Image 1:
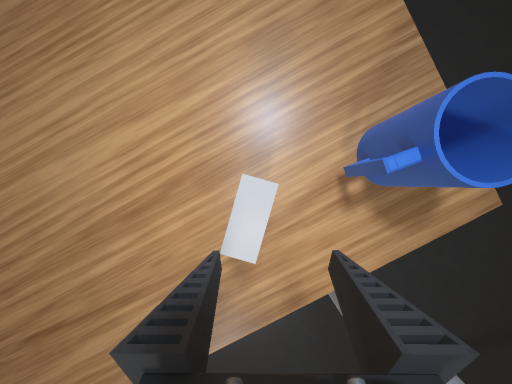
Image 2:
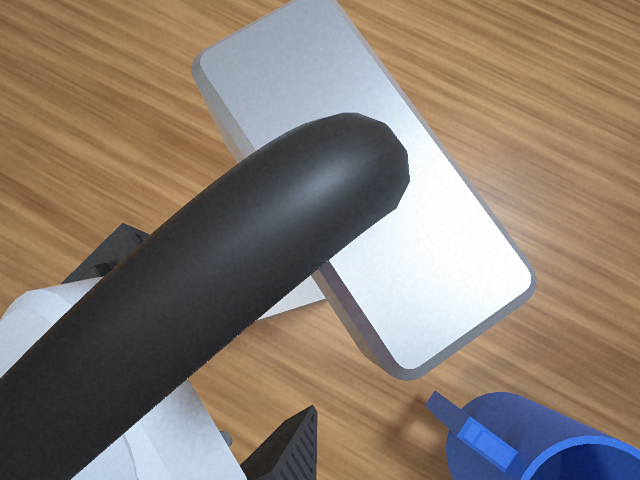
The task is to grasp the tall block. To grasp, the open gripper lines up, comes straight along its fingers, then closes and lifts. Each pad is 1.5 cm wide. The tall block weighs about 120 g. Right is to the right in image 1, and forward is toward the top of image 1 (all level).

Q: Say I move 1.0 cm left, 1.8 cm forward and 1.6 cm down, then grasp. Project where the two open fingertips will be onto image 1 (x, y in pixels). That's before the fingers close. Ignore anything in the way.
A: [210, 224] and [306, 223]

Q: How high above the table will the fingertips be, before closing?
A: 10.8 cm

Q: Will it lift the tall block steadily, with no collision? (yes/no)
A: yes

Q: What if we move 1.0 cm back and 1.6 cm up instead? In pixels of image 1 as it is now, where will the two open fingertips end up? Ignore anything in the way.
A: [214, 291] and [341, 291]

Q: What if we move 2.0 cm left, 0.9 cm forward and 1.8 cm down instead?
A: [197, 236] and [290, 236]

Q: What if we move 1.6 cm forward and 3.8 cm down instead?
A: [230, 220] and [311, 219]

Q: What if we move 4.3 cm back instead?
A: [221, 331] and [328, 331]
